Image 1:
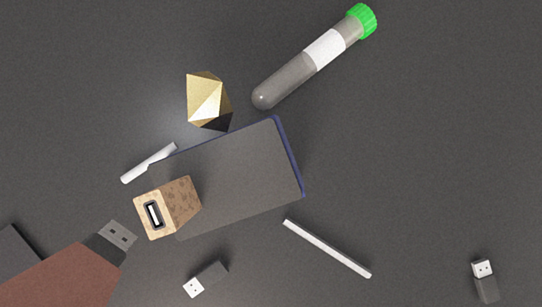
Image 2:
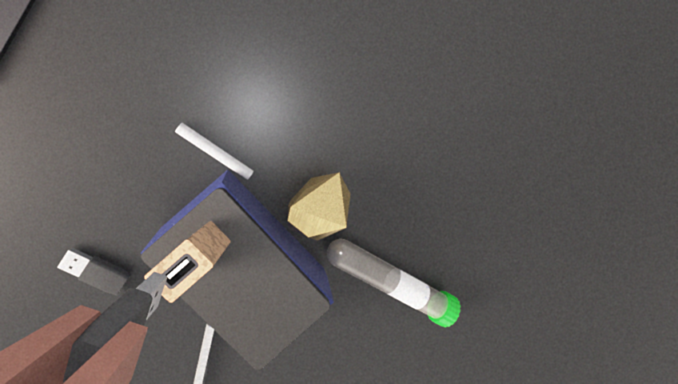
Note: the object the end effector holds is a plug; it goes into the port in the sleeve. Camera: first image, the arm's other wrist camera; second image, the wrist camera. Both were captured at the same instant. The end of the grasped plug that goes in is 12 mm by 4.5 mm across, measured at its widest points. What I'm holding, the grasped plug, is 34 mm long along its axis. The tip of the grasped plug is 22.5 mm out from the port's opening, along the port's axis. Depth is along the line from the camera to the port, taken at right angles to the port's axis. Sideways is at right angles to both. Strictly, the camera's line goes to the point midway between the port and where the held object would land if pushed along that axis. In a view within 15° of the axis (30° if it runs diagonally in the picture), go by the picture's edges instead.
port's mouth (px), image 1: [154, 215]
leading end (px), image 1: [122, 231]
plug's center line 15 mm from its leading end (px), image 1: [101, 253]
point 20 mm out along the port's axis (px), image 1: [130, 230]
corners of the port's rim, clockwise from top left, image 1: [144, 204], [154, 201], [164, 225], [155, 228]
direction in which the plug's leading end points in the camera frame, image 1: [-0.01, -0.25, 0.97]
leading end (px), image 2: [155, 289]
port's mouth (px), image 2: [179, 271]
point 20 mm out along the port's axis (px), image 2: [159, 291]
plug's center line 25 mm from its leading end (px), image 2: [107, 340]
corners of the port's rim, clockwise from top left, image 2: [161, 277], [186, 255], [195, 265], [171, 286]
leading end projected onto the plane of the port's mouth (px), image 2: [178, 266]
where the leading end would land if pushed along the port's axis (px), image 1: [151, 213]

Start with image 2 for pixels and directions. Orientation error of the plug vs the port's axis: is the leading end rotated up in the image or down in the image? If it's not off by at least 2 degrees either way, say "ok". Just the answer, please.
up

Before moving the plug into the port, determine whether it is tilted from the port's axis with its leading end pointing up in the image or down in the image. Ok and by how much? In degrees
up, 8 degrees

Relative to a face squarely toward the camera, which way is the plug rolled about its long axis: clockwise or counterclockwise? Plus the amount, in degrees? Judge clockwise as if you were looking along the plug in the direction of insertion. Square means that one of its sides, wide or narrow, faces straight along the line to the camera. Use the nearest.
counterclockwise, 22 degrees

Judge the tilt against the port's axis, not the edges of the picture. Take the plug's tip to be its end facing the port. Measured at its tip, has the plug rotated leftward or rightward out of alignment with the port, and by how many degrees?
Rightward, 6°

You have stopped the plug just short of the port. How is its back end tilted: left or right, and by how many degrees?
Left, 6°

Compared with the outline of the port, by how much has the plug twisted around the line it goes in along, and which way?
Anticlockwise, 27°.

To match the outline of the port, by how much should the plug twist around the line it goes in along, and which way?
Clockwise, 27°.

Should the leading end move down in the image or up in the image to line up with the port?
down
